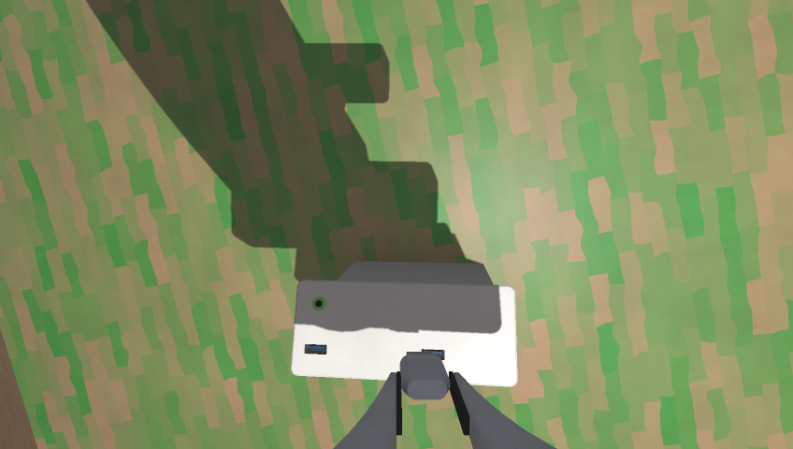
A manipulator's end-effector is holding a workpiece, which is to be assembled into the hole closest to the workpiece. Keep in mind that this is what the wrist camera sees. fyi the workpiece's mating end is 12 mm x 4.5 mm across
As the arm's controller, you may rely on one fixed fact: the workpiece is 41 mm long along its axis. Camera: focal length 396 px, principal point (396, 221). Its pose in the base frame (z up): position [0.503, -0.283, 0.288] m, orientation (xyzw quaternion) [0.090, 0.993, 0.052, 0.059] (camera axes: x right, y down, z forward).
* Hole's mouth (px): (432, 354)
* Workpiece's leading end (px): (419, 356)
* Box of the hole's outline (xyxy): [420, 349, 444, 360]
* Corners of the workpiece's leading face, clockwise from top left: (406, 351), (432, 351), (432, 361), (406, 361)
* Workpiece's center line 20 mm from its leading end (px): (422, 370)
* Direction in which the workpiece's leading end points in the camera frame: [-0.01, 0.04, 1.00]
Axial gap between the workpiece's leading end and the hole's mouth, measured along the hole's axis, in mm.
Can't tell exactly from nearly end-on: roughly 11 to 34 mm. A side view would settle it.
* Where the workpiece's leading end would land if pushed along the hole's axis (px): (421, 349)
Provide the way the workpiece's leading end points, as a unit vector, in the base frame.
[0.14, 0.13, -0.98]
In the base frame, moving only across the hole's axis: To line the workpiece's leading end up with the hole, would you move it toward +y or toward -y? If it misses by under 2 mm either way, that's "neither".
+y
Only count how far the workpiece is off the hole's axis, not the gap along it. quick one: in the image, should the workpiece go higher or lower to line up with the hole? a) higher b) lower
b
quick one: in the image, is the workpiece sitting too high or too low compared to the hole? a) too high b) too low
a
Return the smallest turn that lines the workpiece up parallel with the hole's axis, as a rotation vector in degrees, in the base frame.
[10, 5, 2]
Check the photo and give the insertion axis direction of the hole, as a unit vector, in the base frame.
[0.06, 0.30, -0.95]
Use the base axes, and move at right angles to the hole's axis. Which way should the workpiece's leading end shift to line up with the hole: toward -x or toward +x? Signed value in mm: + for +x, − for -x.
-5.5
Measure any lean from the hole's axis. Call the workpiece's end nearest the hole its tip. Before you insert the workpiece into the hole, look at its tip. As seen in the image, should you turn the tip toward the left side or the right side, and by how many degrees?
The right side, 6 degrees
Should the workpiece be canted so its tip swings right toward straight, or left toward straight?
Right
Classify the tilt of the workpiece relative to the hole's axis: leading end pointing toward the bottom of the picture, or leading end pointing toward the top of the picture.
Up
